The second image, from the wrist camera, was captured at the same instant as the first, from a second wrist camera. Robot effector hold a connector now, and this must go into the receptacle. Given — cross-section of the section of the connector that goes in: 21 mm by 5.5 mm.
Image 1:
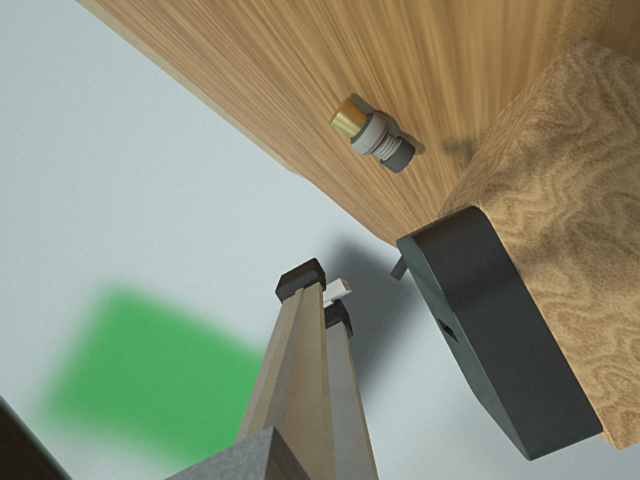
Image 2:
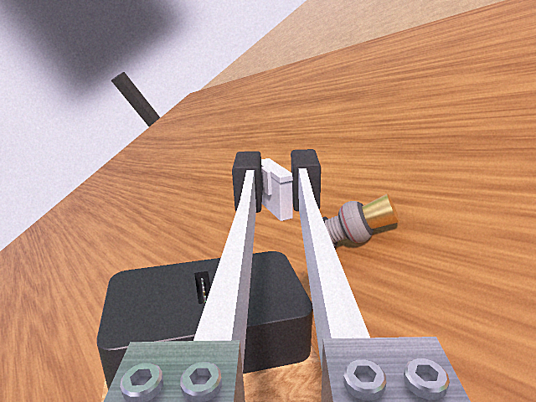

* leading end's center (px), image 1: (346, 284)
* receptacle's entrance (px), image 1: (447, 329)
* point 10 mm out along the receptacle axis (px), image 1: (423, 340)
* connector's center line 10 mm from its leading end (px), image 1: (325, 295)
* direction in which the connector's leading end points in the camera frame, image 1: [0.87, -0.48, -0.09]
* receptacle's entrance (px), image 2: (203, 286)
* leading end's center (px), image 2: (275, 209)
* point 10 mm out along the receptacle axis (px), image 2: (201, 265)
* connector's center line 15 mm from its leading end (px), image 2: (274, 175)
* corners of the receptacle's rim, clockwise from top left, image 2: (194, 272), (207, 270), (213, 301), (198, 304)
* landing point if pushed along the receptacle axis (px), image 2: (274, 267)
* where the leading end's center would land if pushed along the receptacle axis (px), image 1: (406, 255)

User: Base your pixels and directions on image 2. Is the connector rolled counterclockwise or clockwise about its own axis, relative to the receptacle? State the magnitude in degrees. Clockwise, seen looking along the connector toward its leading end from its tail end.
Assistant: counterclockwise, 10.3 deg

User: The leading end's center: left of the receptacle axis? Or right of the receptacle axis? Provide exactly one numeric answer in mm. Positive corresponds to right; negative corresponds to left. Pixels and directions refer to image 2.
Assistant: 30.2

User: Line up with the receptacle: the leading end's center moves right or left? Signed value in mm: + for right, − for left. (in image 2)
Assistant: -30.2

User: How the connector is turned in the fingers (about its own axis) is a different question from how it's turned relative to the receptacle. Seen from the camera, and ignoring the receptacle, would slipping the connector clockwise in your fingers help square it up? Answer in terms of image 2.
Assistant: Yes

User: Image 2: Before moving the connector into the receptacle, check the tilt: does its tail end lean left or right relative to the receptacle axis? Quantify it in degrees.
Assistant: left, 2.1 deg

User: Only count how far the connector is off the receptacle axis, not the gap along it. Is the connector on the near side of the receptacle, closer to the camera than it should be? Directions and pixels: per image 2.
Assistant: No

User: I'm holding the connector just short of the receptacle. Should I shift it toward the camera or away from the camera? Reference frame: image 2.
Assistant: I should shift it toward the camera.

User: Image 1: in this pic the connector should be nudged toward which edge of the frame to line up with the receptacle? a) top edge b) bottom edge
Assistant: b

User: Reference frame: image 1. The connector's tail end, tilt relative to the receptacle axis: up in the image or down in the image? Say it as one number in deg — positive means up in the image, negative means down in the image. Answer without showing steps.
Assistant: -2.1

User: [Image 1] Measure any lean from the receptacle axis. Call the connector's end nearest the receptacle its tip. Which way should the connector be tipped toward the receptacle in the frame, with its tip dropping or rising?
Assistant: dropping
